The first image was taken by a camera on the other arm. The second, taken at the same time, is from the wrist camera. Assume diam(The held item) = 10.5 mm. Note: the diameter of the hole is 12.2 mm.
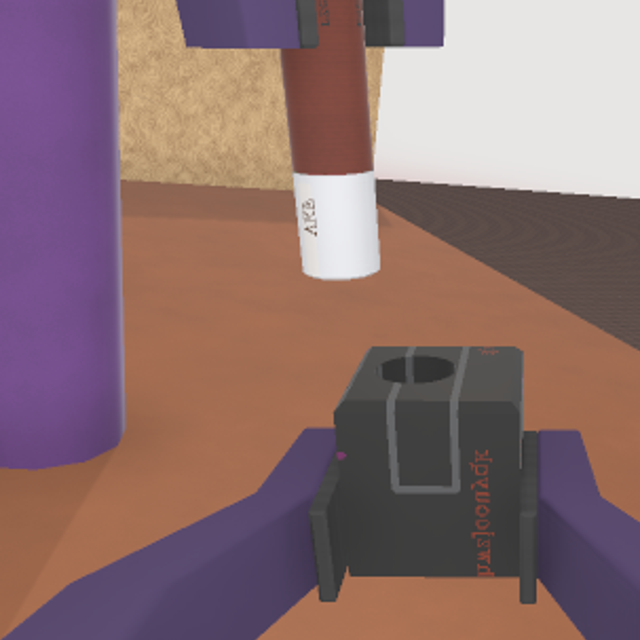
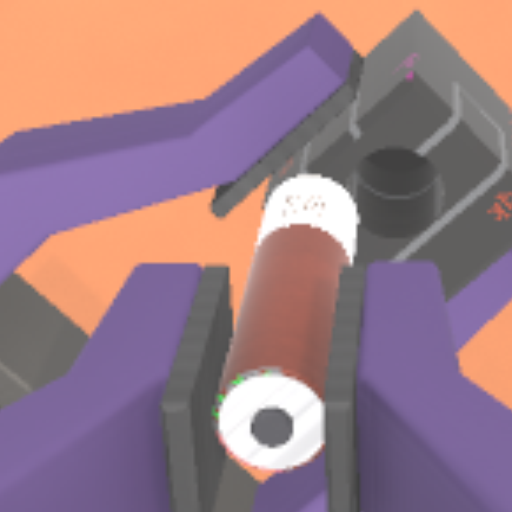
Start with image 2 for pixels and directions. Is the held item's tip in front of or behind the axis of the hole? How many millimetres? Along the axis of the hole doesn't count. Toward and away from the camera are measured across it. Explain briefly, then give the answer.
Image 2: tip at (311, 217), hole at (395, 193)
Image 1: tip at (342, 271), hole at (416, 369)
Let g be the gap along the axis, d the offset away from image 2's camera, and s the offset to the right in image 2
s ≈ -9.5 mm
In image 2 it looks 3.3 mm out along the axis: 0.39 g + 0.92 d + 0.06 s = 3.3
In image 1 it looks 13.8 mm out along the axis: 0.94 g - 0.29 d + 0.17 s = 13.8
Solving: g = 15.6 mm, d = -2.4 mm
Final answer: 2.4 mm in front
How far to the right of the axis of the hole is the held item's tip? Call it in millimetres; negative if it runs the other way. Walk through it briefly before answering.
Tip at (311, 217), hole at (395, 193)
Gap along the axis ≈ 15.7 mm
Pushed straight in, it lands at (321, 165)
Its miss has a component of 76.9 px to the left
Scale that way ≈ 8.13 px/mm
Offset = 76.9 / 8.13 = 9.5 mm
Final answer: -9.5
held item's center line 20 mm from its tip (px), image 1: (328, 116)
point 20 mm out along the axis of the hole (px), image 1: (408, 234)
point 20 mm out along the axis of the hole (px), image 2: (390, 263)
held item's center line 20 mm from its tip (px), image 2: (296, 297)
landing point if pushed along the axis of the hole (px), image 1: (351, 378)
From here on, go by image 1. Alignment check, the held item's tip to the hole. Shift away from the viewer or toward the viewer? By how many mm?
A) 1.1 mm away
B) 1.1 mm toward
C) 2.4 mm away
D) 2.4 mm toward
C
